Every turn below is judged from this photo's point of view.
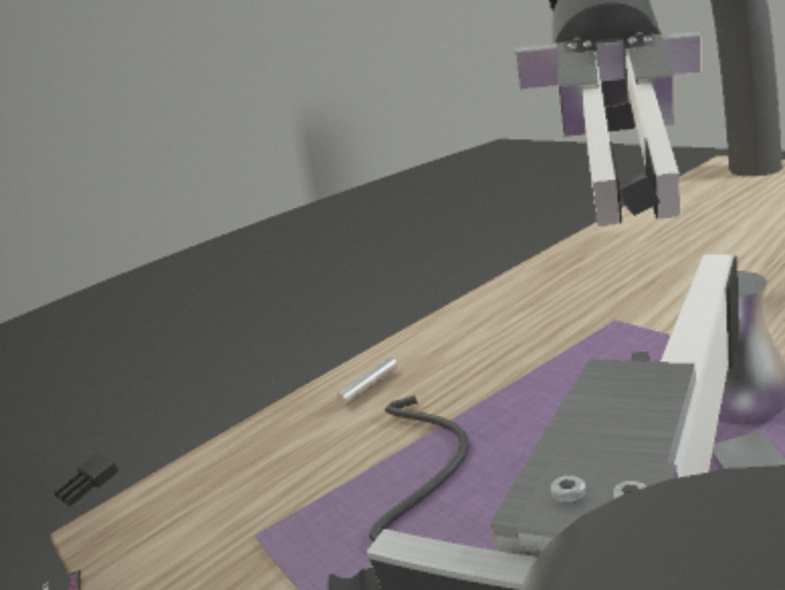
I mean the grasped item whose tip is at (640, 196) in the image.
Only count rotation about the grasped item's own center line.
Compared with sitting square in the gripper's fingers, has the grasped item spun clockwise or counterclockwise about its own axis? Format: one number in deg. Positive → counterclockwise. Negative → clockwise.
20.3
